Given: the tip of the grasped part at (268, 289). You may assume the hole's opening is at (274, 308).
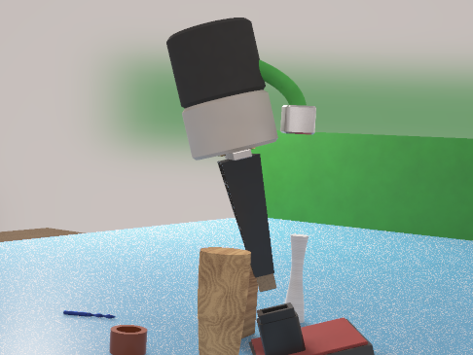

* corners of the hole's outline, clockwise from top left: (262, 310), (286, 304), (288, 307), (263, 313)
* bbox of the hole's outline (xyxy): [262, 304, 288, 313]
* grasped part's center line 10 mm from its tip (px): (265, 278)
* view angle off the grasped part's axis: 77.3°
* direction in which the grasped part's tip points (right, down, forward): [0.23, 0.97, 0.10]
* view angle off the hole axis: 75.7°
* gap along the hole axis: 18 mm
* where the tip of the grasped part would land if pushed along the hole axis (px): (272, 309)
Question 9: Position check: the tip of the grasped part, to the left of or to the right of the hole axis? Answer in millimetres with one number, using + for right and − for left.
-2
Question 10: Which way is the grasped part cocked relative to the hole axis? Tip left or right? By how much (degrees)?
0.0°
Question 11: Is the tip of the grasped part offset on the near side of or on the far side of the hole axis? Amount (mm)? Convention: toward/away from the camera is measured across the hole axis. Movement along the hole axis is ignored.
Unclear from this view: probably between 11 mm to the near side and 4 mm to the far side. A closer look or another angle would help.
